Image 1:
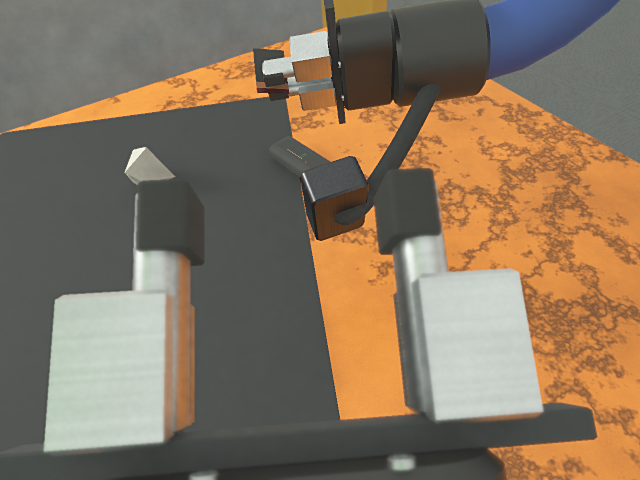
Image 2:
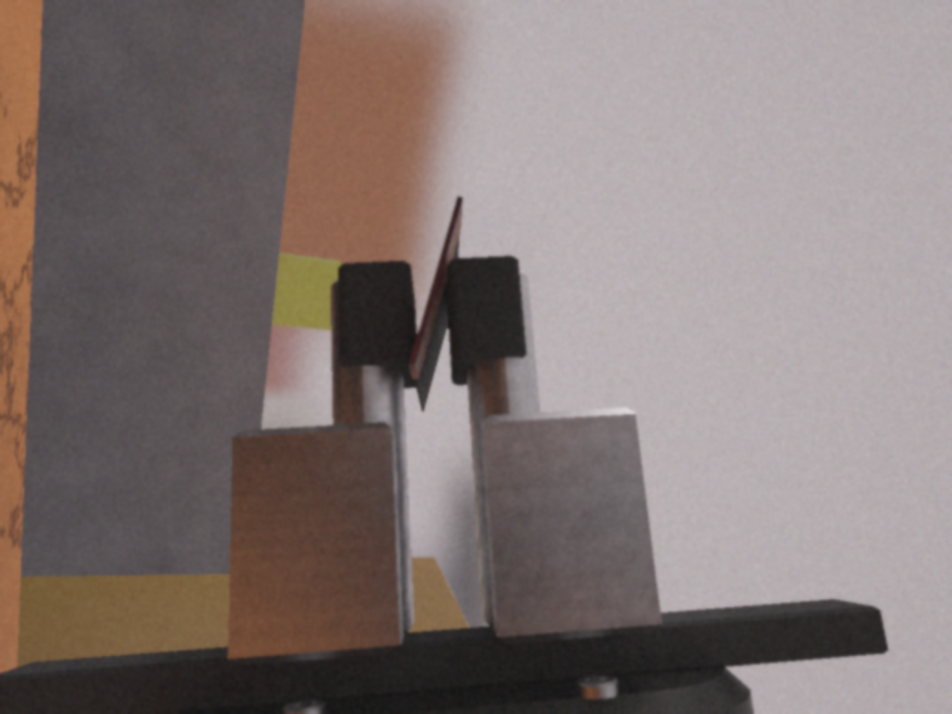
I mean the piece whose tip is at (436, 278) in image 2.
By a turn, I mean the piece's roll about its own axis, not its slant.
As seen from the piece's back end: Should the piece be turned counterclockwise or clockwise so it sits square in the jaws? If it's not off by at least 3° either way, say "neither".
clockwise
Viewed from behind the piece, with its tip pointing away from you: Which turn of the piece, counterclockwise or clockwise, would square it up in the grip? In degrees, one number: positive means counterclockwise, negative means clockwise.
-18
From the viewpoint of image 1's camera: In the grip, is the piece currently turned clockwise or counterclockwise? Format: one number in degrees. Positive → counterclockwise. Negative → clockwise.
-18
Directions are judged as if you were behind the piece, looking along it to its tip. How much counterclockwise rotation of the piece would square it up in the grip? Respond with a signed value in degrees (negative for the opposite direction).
-18
